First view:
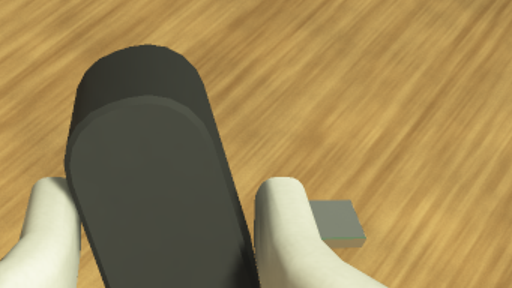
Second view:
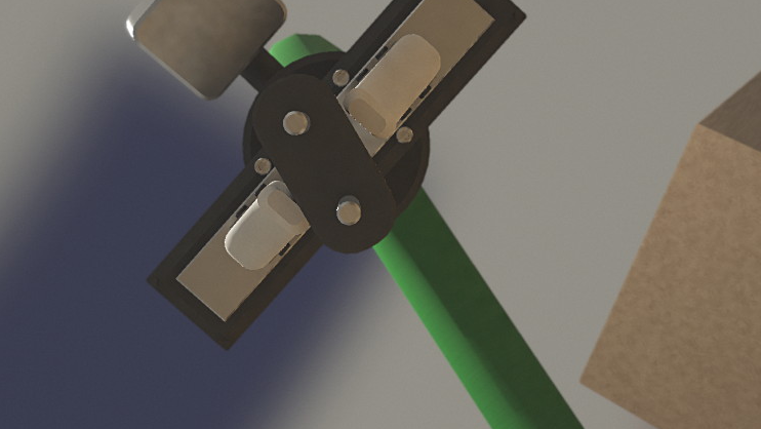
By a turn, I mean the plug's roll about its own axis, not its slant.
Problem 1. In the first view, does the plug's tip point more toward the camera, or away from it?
Away
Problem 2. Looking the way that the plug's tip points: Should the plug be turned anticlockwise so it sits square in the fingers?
No
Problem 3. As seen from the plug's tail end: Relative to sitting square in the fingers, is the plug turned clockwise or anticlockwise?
Anticlockwise
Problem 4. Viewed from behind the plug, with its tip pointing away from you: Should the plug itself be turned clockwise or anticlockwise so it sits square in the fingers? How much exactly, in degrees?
Clockwise, 17 degrees
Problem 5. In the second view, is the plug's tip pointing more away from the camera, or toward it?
Toward
